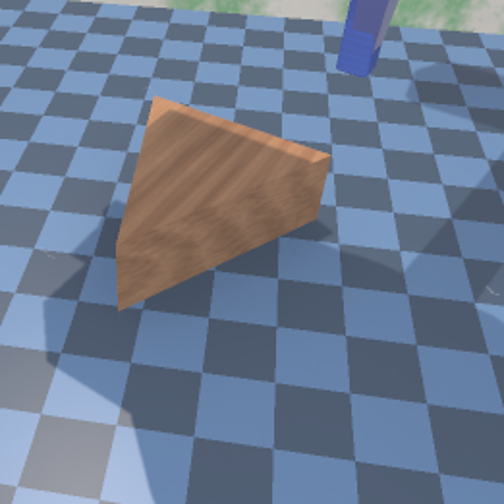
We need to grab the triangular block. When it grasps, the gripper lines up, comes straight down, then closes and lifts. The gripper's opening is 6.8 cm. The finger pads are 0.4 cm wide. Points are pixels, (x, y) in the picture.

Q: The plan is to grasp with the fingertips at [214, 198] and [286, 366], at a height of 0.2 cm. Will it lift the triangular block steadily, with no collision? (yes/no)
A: no
